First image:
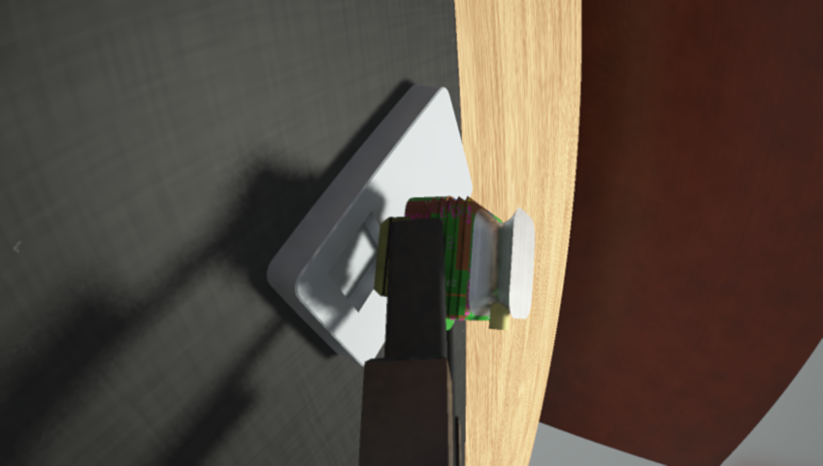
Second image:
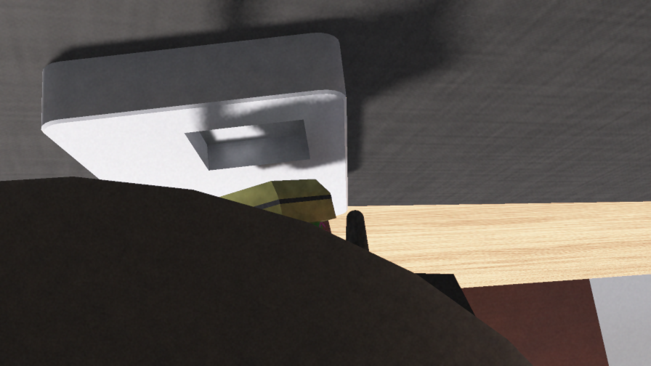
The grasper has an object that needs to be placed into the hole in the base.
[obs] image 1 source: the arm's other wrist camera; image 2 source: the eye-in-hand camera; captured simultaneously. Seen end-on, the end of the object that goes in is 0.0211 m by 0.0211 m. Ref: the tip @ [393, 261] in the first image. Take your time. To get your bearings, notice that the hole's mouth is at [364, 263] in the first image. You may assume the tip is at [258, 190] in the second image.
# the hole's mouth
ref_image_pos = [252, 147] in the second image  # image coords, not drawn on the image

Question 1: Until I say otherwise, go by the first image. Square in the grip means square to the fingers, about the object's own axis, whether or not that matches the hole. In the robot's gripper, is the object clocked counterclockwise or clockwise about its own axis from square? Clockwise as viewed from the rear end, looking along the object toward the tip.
Counterclockwise
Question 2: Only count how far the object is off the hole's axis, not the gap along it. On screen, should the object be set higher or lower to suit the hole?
lower
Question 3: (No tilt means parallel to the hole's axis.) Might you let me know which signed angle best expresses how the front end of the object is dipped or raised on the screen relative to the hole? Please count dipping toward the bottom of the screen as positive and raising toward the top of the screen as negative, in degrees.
+14°
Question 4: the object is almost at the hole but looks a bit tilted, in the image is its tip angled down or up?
its tip is angled down.
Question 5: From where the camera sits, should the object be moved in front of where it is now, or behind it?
in front
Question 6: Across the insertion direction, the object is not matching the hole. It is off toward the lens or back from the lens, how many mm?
Back from the lens, 1.4 mm.
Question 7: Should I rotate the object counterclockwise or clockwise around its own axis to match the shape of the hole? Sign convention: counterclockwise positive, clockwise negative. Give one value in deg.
-28
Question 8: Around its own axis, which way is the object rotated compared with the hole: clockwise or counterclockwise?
Counterclockwise
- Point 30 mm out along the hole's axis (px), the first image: [455, 295]
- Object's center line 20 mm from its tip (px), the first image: [458, 263]
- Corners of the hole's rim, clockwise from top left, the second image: [184, 132], [303, 119], [310, 159], [208, 170]
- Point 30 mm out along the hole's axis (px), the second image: [263, 295]
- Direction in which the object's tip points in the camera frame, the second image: [-0.24, -0.97, 0.09]
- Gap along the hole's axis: 0.82 cm
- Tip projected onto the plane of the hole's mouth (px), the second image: [255, 153]
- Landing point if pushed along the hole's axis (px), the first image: [370, 253]
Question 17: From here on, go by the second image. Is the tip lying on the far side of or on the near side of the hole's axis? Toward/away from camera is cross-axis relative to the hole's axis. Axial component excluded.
Far side
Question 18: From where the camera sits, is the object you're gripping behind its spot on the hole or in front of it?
Behind
